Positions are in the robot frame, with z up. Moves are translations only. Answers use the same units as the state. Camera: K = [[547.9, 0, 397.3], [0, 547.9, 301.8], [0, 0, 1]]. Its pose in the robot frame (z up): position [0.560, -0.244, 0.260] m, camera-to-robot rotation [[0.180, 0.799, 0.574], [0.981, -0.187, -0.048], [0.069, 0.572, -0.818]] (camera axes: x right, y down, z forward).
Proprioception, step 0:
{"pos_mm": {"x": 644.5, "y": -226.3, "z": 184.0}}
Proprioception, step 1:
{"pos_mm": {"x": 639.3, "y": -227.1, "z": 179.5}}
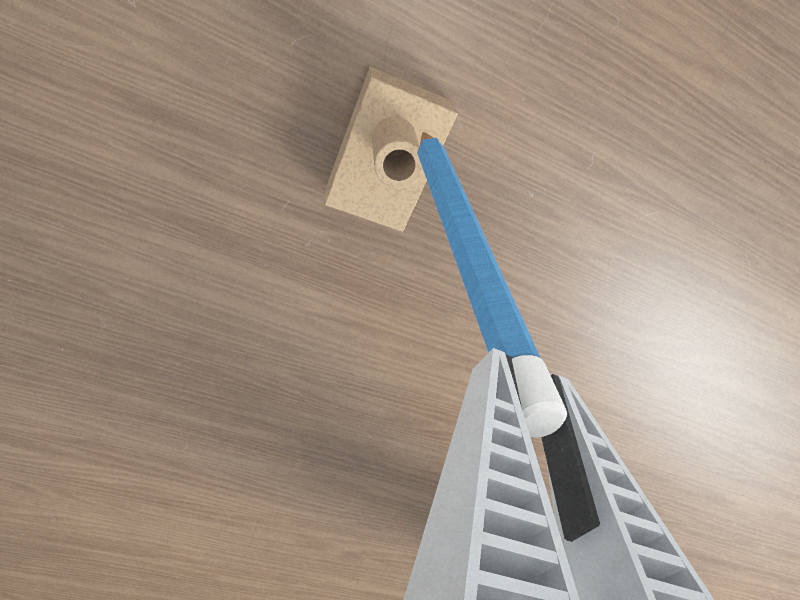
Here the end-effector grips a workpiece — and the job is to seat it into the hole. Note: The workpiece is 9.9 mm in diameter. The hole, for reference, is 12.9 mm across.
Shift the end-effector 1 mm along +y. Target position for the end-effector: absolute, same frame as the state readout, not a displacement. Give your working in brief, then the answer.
Now at {"x": 639.3, "y": -227.1, "z": 179.5}
Move by {"x": 0.0, "y": 1.0, "z": 0.0}
x: 639.3 + 0.0 = 639.3
y: -227.1 + 1.0 = -226.1
z: 179.5 + 0.0 = 179.5
Answer: {"x": 639.3, "y": -226.1, "z": 179.5}
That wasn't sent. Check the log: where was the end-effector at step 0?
{"x": 644.5, "y": -226.3, "z": 184.0}
